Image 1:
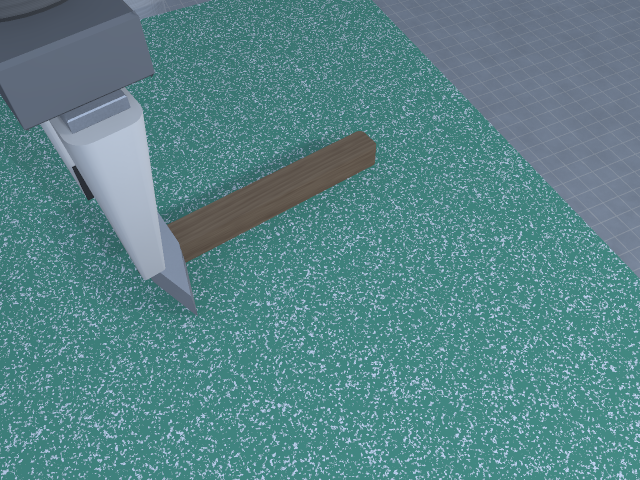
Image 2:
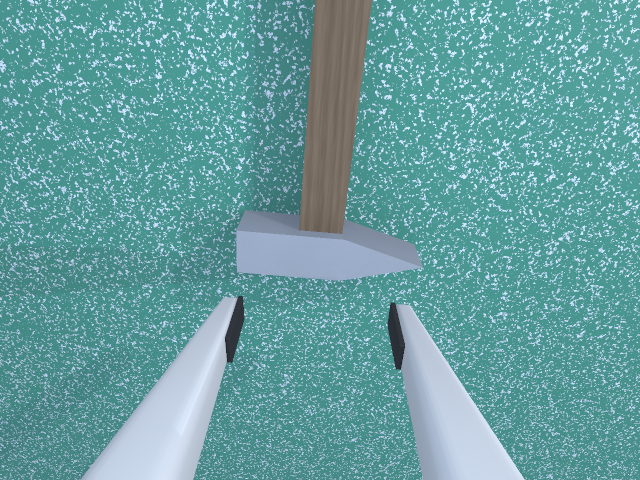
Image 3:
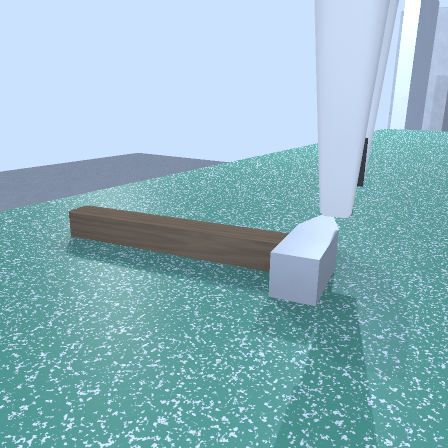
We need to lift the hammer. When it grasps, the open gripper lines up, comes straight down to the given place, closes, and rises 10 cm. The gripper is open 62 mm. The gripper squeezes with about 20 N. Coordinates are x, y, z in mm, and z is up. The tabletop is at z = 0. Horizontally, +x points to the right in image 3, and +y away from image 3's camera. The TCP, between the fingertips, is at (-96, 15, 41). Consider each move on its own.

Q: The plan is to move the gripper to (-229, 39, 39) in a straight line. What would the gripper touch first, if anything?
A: Nothing

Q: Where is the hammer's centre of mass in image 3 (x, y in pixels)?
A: (294, 252)

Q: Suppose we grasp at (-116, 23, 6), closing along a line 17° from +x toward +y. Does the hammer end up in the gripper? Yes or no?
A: Yes

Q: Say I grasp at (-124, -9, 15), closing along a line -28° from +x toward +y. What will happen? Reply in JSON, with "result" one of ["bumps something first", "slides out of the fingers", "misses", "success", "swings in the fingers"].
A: {"result": "success"}

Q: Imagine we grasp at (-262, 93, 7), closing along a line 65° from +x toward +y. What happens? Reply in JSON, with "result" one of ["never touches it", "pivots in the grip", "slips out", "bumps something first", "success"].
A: {"result": "never touches it"}

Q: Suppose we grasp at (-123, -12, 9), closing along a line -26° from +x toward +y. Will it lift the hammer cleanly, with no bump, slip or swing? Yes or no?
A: Yes

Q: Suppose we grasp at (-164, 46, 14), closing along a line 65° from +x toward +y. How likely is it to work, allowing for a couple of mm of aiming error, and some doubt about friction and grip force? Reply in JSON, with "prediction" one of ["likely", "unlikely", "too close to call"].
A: {"prediction": "too close to call"}

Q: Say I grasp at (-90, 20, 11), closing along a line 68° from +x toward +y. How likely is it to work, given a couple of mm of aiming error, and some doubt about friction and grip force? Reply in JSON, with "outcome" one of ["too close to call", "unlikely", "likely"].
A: {"outcome": "unlikely"}

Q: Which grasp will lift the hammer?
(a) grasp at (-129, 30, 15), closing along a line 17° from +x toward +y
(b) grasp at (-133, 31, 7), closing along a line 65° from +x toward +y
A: (b)

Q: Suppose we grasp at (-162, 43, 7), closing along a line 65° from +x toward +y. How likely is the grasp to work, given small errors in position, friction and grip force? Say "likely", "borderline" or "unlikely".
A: likely
